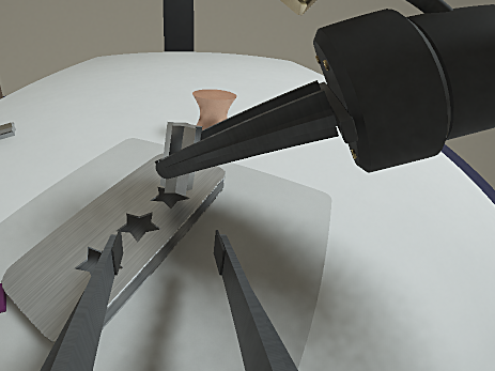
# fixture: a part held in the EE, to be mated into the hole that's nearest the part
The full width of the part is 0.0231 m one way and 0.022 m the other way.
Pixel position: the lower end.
(175, 189)
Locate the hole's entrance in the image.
(170, 195)
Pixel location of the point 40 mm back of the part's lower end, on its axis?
(183, 132)
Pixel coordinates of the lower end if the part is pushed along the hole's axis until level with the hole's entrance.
(175, 197)
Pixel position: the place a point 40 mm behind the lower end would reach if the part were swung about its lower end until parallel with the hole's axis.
(175, 135)
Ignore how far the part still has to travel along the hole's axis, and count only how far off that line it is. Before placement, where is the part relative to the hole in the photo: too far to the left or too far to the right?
It's too far to the right.
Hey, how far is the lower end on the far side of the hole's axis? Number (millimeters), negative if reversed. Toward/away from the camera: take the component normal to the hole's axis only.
-2.8
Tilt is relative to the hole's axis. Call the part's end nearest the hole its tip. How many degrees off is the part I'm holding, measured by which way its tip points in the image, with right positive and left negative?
-8°
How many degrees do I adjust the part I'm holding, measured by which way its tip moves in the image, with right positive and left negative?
8°
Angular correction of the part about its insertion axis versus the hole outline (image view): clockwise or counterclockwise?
clockwise
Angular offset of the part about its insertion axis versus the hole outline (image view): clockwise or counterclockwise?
counterclockwise
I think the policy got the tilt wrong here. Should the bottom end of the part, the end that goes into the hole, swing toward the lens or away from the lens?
away
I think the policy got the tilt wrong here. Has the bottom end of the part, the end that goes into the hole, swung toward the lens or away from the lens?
toward
